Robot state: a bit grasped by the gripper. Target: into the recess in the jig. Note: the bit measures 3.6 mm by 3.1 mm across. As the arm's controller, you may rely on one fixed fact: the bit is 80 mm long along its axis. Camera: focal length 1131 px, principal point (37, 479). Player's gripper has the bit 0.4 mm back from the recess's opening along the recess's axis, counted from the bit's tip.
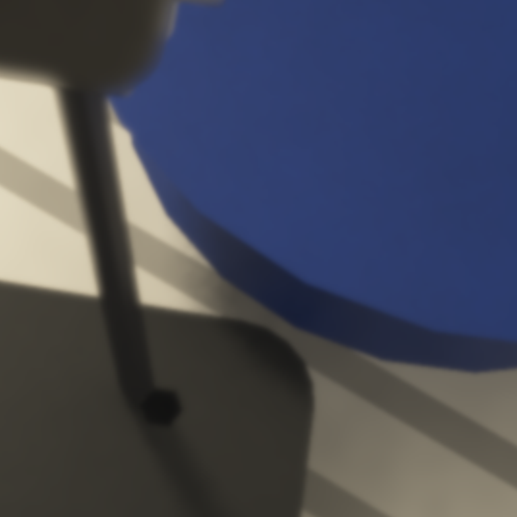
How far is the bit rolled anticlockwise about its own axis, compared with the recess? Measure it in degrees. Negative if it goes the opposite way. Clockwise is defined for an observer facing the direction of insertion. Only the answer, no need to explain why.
0

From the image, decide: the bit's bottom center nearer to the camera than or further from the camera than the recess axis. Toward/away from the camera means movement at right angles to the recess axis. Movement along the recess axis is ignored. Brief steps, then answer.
Bottom at (136, 386), recess at (161, 406)
Gap along the axis ≈ 0.4 mm
Pushed straight in, it lands at (136, 388)
Its miss has a component of 13.1 px further from the camera
Scale that way ≈ 9.5 px/mm
Offset = 13.1 / 9.5 = 1.4 mm
Answer: Further

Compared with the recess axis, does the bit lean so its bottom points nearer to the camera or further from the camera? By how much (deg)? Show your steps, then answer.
Bottom at (136, 386)
30 mm back along its center line: (95, 174)
If it were straight, that would be at (165, 219)
The difference has a component of 37.2 px further from the camera
At about 11.95 px/mm, that's 37.2 / 11.95 = 3.1 mm
Its top leans asin(3.1 / 30) = 6° that way, so its bottom points nearer to the camera
Answer: Nearer, 6°

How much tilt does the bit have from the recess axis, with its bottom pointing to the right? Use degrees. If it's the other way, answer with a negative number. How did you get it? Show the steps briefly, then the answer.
Bottom at (136, 386)
30 mm back along its center line: (95, 174)
If it were straight, that would be at (165, 219)
The difference has a component of 78.9 px to the left
At about 13.74 px/mm, that's 78.9 / 13.74 = 5.7 mm
Its top leans asin(5.7 / 30) = 11° that way, so its bottom points to the right
Answer: +11

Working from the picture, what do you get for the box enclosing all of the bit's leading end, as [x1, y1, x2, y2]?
[119, 372, 154, 400]

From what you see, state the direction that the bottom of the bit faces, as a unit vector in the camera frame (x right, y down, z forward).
[0.18, 0.45, 0.88]

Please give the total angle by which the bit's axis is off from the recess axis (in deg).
13°
